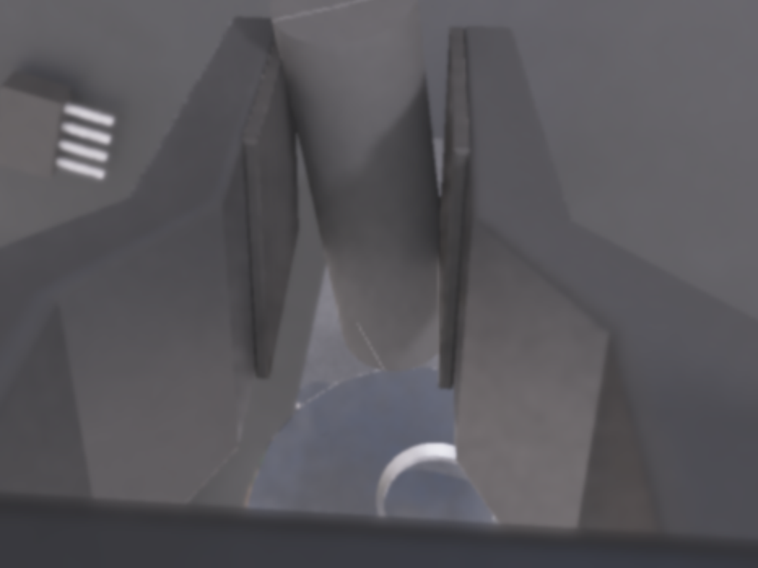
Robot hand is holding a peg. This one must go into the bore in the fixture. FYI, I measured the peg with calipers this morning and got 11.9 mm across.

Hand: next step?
Tilt the peg's rear end 7.9 degrees right and 7.6 degrees to the far side, pivoting on its tip. Shift the peg 6.2 mm right and 5.9 mm to the near side. Then push it straight in.
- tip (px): [397, 320]
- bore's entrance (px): [439, 501]
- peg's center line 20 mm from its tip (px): [375, 188]
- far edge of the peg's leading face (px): [401, 273]
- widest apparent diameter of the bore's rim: 114 px
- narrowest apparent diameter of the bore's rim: 103 px
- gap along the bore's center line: 20.4 mm
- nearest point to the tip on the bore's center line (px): [453, 373]
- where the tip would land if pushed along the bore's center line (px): [388, 445]
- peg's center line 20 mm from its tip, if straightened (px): [406, 170]
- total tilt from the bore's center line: 10.9 degrees
